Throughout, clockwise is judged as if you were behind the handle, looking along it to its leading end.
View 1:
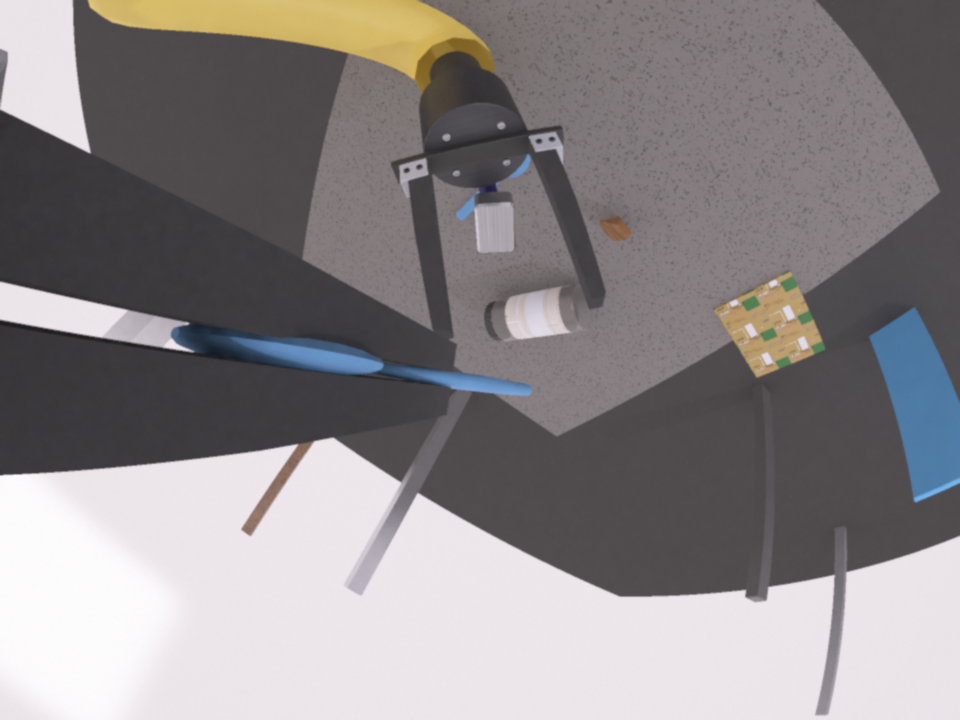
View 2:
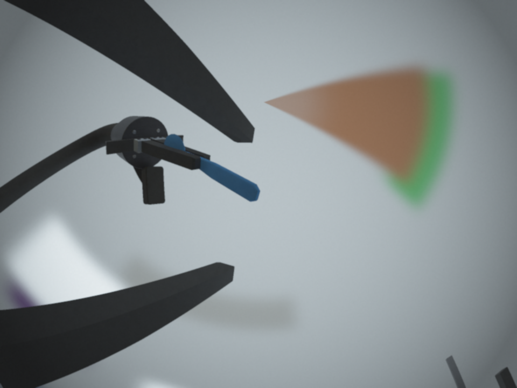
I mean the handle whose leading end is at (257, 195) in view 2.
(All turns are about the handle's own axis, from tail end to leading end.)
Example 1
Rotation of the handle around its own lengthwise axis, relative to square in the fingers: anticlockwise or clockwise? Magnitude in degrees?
4.9 deg anticlockwise
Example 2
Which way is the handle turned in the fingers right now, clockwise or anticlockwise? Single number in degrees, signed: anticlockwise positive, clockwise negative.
4.9
